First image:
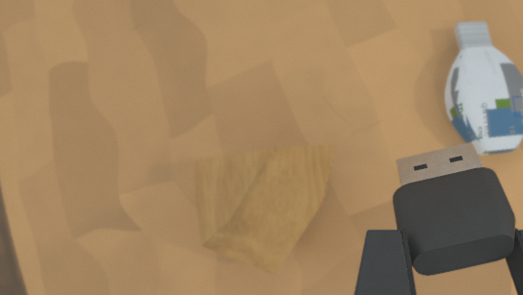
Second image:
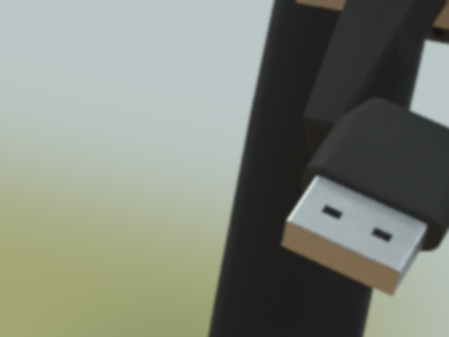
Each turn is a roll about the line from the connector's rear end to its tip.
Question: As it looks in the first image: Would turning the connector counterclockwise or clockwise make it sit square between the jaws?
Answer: Clockwise
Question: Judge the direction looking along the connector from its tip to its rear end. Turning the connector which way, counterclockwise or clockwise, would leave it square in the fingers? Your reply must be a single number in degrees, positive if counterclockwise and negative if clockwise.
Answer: 17.3
